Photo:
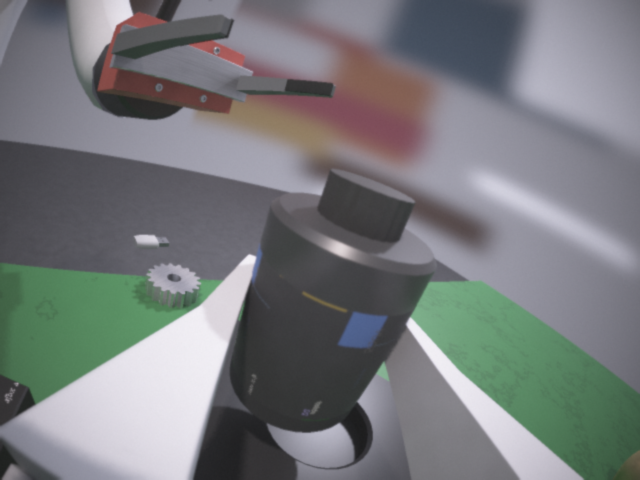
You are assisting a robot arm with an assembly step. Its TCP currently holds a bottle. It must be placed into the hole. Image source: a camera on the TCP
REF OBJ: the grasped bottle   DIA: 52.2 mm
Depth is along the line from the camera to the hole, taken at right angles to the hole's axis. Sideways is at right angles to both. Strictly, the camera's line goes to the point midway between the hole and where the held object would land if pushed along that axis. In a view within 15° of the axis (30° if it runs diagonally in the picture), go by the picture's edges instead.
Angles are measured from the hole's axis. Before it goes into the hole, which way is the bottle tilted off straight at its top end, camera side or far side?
Camera side
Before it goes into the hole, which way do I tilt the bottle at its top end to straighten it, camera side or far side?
Far side
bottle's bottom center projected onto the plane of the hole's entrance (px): (274, 418)
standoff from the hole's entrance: 27.6 mm
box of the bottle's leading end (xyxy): [233, 341, 348, 430]
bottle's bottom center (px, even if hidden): (292, 381)
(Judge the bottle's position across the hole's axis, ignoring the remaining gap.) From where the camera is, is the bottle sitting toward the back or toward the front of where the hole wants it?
front
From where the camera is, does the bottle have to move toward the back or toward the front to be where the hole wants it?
back
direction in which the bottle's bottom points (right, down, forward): [-0.31, 0.88, 0.35]
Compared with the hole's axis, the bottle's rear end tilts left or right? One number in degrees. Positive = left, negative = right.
1.0
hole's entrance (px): (320, 419)
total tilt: 4.1°
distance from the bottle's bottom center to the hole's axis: 23.5 mm
